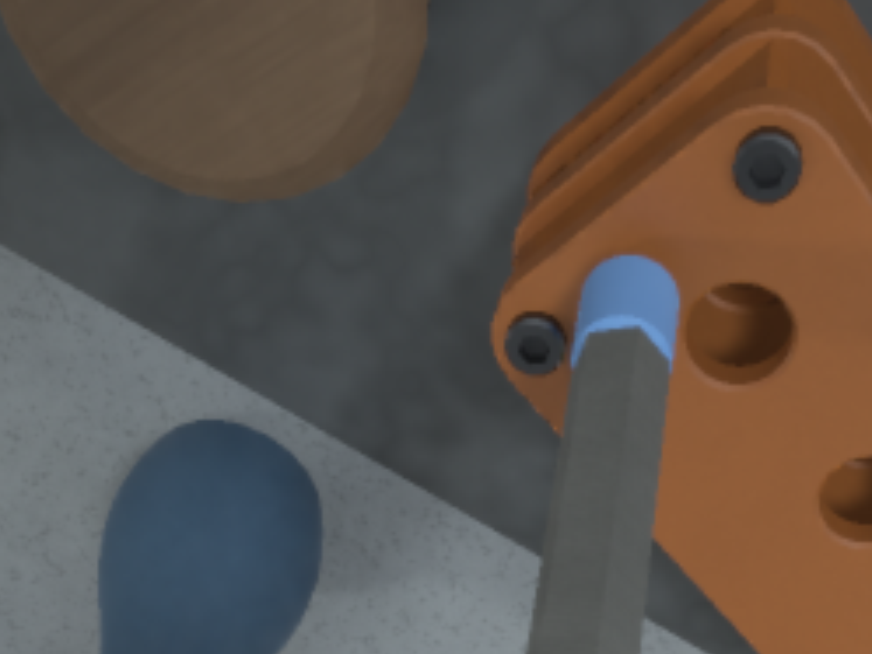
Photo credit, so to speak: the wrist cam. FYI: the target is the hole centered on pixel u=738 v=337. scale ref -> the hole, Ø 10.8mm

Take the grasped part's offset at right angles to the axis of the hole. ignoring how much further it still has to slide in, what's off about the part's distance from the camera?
it's too close
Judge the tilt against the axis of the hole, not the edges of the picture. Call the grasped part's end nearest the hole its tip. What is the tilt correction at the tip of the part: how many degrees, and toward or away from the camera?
2° away from the camera
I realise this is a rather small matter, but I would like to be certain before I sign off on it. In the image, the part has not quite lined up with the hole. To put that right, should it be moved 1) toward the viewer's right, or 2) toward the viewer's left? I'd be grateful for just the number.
1
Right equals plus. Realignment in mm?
11 mm
